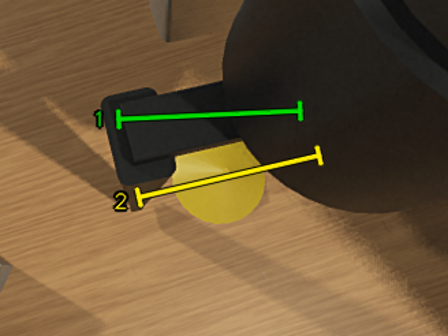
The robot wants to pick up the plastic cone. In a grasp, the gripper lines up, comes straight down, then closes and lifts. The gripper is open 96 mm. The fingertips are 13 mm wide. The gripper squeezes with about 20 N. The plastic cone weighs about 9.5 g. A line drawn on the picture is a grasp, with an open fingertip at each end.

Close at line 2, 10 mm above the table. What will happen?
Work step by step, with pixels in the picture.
Open fingertips: [138, 197] and [319, 155]
Way in: clear.
The fingers overlap it by 6 mm from their tips.
They meet a corner or a slope.
That's too steep for friction to hold.
Answer: It slips out of the fingers as they lift.
